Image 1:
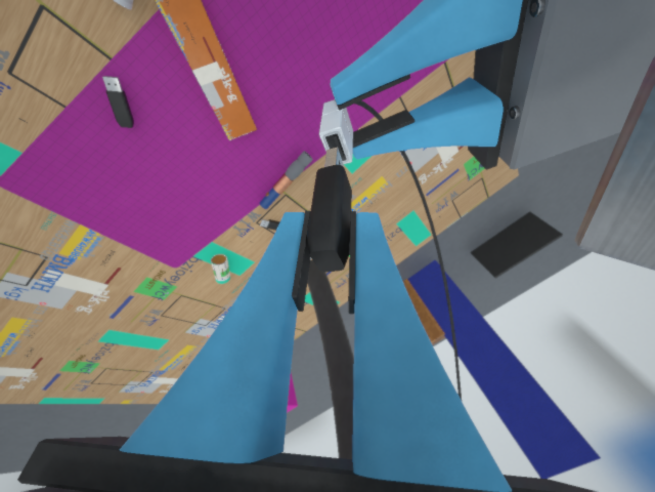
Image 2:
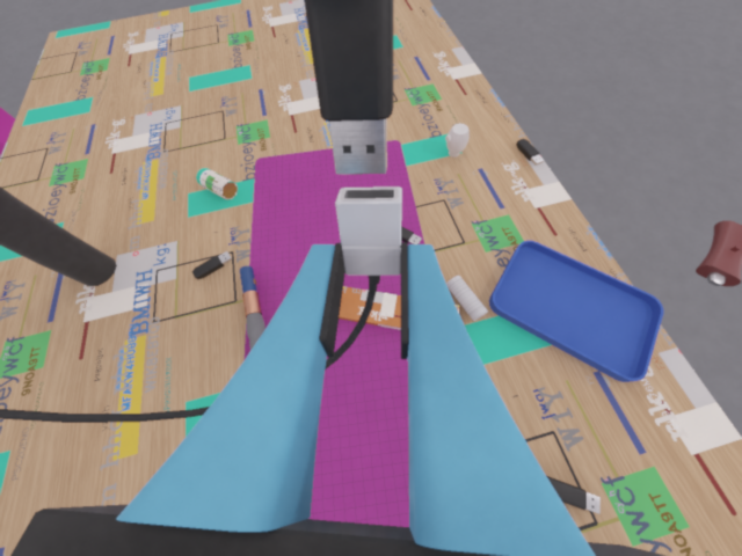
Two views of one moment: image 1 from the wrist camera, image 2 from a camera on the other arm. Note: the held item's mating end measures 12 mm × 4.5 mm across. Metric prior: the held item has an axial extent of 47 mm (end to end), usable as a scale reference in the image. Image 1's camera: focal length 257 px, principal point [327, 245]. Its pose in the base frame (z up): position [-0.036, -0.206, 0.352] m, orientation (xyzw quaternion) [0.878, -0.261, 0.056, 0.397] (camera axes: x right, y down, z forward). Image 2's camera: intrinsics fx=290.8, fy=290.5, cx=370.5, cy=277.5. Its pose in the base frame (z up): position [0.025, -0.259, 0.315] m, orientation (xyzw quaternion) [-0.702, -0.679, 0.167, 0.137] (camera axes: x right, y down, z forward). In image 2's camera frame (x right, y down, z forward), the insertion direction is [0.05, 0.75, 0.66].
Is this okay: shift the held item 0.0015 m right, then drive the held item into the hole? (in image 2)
Yes. It's already straight, so go ahead.

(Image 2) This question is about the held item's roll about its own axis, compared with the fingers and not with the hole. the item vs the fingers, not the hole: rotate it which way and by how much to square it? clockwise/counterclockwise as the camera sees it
clockwise, 14°

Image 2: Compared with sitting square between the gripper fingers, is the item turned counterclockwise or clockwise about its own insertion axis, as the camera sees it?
Counterclockwise
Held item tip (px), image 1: [336, 161]
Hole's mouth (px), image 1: [336, 148]
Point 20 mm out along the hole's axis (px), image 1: [333, 182]
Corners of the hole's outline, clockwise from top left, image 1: [324, 136], [337, 133], [346, 159], [335, 162]
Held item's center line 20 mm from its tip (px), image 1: [333, 197]
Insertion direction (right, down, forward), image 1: [0.07, -0.82, 0.57]
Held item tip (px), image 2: [361, 170]
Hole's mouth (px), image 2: [369, 194]
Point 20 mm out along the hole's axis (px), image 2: [363, 104]
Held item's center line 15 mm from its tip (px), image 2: [356, 99]
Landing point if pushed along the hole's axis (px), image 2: [363, 194]
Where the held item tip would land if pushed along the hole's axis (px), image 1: [337, 151]
